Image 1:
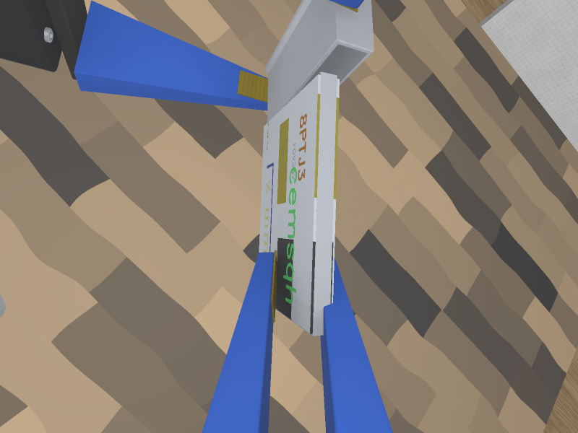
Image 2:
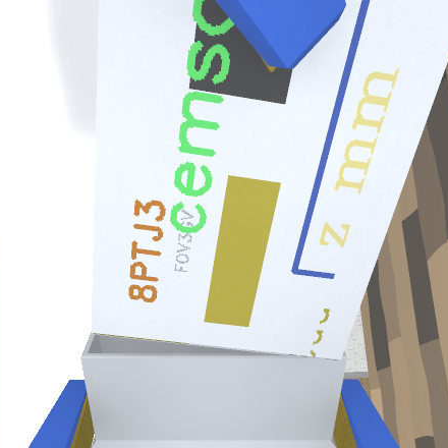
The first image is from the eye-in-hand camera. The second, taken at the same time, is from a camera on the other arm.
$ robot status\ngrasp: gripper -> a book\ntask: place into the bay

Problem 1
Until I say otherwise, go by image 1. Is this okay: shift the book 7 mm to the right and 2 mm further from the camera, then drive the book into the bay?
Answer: Not yet. Swing the book's rear end 3 degrees to the right and 8 degrees nearer to the camera, pivoting on its leading end. Then make that move, and slide it straight in.

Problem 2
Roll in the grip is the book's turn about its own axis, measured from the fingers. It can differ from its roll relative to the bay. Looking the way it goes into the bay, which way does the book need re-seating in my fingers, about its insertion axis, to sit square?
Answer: Counterclockwise
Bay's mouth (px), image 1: [310, 96]
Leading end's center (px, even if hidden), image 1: [294, 104]
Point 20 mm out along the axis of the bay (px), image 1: [310, 140]
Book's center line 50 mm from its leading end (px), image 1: [290, 221]
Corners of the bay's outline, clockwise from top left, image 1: [338, 44], [367, 53], [292, 130], [271, 126]
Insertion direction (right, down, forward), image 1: [0.00, -0.98, 0.19]
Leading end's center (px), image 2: [218, 340]
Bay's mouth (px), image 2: [213, 339]
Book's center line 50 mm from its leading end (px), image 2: [256, 136]
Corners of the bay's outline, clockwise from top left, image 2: [97, 327], [330, 327], [340, 353], [87, 353]
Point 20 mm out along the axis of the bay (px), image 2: [213, 274]
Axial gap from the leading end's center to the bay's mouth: 5 mm
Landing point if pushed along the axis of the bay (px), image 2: [218, 355]
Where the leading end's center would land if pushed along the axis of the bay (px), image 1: [294, 94]

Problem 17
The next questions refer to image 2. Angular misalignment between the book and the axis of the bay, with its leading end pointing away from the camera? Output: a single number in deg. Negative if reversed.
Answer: -1
